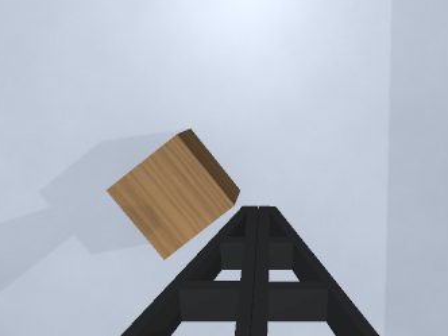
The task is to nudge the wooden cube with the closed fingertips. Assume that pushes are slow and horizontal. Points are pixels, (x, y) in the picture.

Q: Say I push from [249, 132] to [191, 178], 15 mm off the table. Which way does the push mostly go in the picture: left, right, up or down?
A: left

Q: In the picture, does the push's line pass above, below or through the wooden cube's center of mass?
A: Through it

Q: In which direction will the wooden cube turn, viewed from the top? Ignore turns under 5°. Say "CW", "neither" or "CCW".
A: neither
